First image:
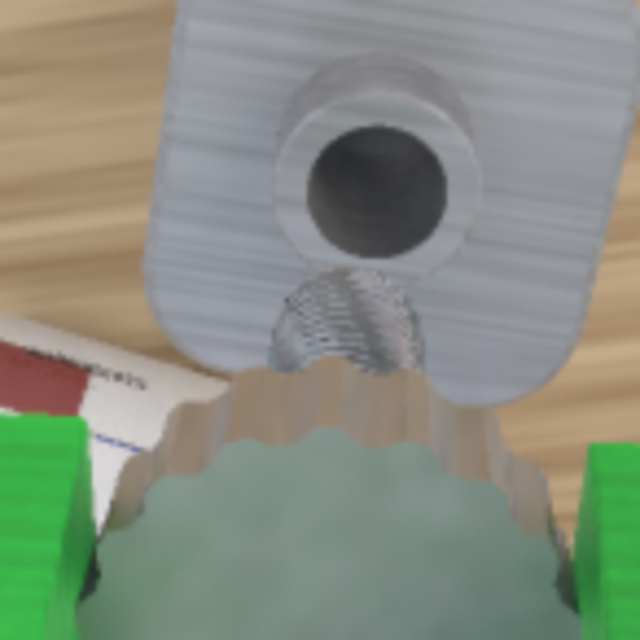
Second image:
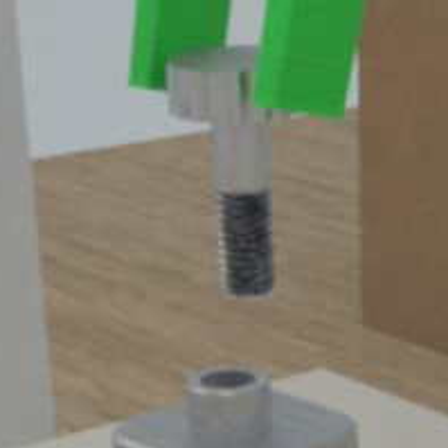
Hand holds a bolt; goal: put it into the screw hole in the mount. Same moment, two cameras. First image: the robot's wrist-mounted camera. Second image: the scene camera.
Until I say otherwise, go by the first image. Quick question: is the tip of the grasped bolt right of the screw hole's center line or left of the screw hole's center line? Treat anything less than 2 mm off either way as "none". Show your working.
Tip at x=347, y=333, screw hole at x=377, y=193
Gap along the axis ≈ 18.8 mm
Pushed straight in, it lands at x=346, y=246
Its miss has a component of 31.6 px left
Scale that way ≈ 11.37 px/mm
Offset = 31.6 / 11.37 = 2.8 mm
Final answer: Left
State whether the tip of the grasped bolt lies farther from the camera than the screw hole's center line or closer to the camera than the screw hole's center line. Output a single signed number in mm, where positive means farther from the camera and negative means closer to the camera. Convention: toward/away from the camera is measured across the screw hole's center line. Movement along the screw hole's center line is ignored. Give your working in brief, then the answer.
The first image: tip at x=347, y=333, screw hole at x=377, y=193
The second image: tip at x=248, y=292, screw hole at x=228, y=379
Let g be the gap along the axis, d the offset away from the first image's camera, and s the offset to the right in the first image
s ≈ -2.8 mm
In the first image it looks 11.0 mm out along the axis: 0.35 g + 0.94 d + 0.02 s = 11.0
In the second image it looks 18.4 mm out along the axis: 0.95 g + 0.24 d + 0.2 s = 18.4
Solving: g = 18.8 mm, d = 4.8 mm
Final answer: +4.8
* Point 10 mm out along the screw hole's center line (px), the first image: x=379, y=235
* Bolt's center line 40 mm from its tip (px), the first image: x=331, y=580
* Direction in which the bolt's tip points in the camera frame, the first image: [0.04, -0.40, 0.91]
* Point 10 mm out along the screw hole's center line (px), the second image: x=226, y=335
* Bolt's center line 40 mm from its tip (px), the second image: x=239, y=104
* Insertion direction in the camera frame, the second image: [0.03, 0.91, 0.41]
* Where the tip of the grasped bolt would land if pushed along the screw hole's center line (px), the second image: x=251, y=375
